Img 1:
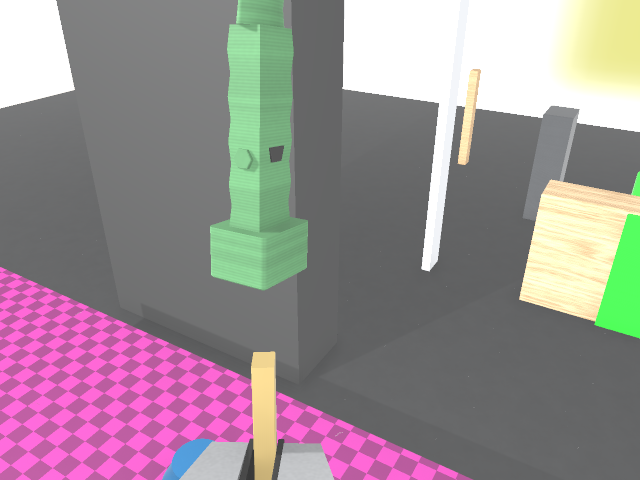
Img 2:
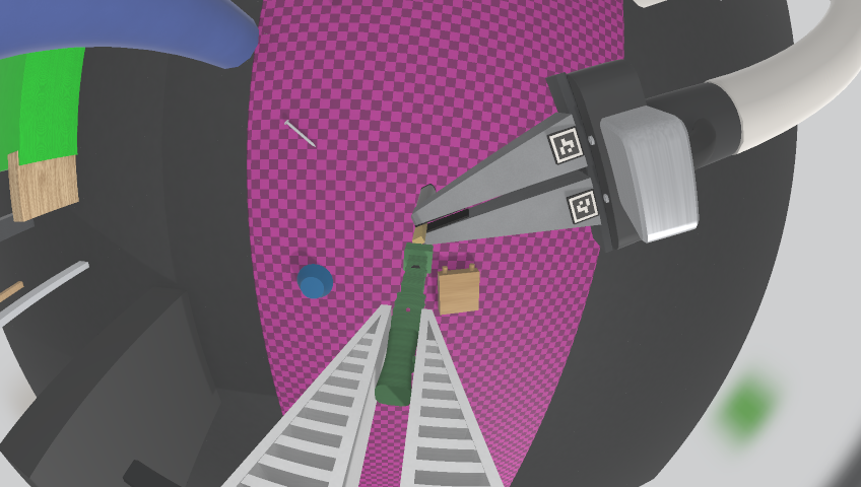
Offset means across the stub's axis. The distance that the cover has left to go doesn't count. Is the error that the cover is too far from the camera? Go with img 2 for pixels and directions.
No
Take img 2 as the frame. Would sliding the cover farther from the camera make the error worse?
No
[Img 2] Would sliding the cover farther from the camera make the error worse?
No
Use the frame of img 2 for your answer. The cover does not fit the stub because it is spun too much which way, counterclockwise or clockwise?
clockwise
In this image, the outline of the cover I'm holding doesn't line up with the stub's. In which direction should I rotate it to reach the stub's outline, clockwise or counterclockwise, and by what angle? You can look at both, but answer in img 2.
Counterclockwise, 32.6°.
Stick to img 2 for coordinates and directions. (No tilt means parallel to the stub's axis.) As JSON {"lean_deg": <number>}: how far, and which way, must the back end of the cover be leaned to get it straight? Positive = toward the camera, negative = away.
{"lean_deg": -1.8}
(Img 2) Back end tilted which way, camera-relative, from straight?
Toward the camera.
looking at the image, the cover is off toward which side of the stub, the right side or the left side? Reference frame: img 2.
the right side
